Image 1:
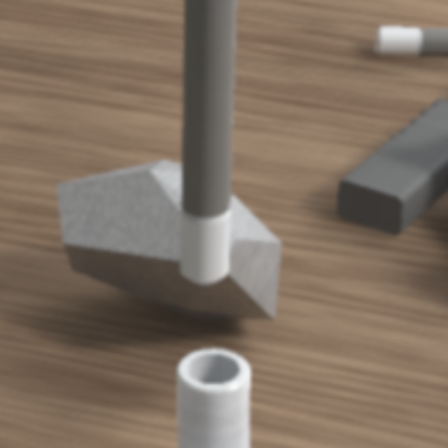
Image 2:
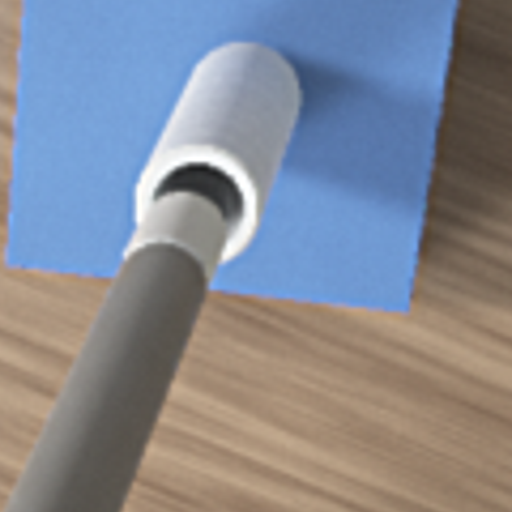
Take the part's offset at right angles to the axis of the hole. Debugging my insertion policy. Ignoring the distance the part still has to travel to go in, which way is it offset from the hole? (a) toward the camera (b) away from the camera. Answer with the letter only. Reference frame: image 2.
a

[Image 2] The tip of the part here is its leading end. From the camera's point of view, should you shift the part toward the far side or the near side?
The far side

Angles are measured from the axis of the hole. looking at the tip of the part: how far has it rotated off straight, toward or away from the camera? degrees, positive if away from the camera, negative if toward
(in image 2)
-2.9°

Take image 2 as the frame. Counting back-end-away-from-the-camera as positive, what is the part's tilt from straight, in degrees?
2.9 degrees
